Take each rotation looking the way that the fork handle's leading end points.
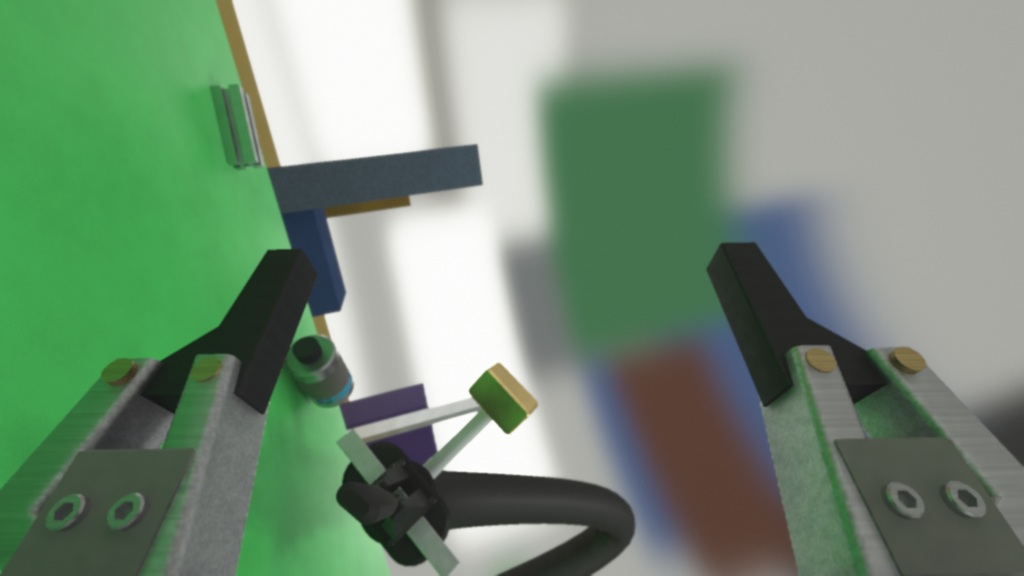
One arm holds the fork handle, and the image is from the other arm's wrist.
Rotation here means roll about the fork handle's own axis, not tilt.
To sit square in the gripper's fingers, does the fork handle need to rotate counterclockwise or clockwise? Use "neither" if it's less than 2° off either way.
Counterclockwise
